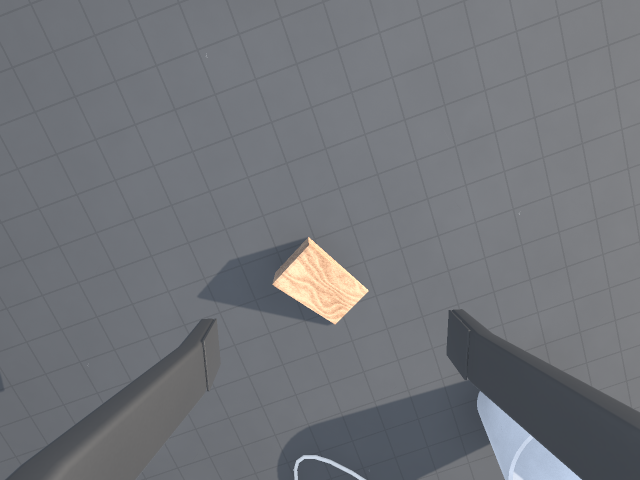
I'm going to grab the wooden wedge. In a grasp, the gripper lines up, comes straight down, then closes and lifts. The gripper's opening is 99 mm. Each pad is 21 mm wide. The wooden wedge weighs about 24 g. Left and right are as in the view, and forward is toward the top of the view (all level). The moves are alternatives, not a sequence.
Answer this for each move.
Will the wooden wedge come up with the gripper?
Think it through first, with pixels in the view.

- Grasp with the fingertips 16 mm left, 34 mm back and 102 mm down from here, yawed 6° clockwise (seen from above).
Open fingertips: [232, 308] and [369, 317]
Their height above the table: 29 mm
Way in: clear.
Between the pads: nothing. They close 7 mm short of it.
Answer: No

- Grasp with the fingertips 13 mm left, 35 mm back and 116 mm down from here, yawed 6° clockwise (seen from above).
Open fingertips: [239, 302] and [369, 311]
Their height above the table: 16 mm
Way in: clear.
The fingers overlap it by 6 mm from their tips.
They meet a corner or a slope.
That's too steep for friction to hold.
Answer: No
